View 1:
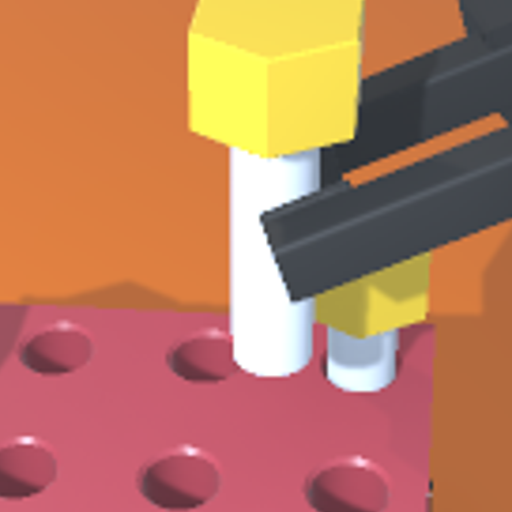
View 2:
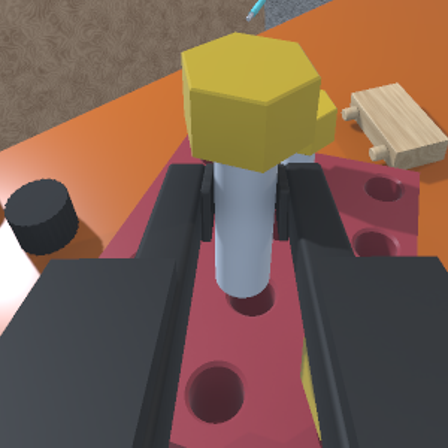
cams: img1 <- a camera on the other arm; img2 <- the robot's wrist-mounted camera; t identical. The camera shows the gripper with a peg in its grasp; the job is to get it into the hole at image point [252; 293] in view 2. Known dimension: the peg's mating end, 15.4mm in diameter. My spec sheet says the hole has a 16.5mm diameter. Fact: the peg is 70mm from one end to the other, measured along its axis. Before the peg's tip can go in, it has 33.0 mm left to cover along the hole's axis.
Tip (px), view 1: (272, 354)
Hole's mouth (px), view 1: (180, 477)
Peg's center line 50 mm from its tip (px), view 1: (276, 124)
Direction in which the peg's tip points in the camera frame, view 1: [0.03, 0.72, 0.69]
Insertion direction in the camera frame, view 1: [0.06, 0.70, 0.71]
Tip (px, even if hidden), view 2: (242, 276)
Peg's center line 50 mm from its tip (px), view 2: (246, 137)
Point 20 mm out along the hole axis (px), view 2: (252, 253)
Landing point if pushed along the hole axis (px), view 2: (243, 346)
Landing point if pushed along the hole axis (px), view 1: (274, 473)
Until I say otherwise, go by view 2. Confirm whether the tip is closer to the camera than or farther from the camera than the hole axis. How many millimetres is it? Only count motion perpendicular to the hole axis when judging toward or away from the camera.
Closer, 19.6 mm
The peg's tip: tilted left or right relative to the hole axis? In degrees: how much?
Left, 1°
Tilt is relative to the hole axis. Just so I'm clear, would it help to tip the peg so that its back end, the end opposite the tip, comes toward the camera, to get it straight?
No
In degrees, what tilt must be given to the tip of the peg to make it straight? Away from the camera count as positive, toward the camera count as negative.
-2°
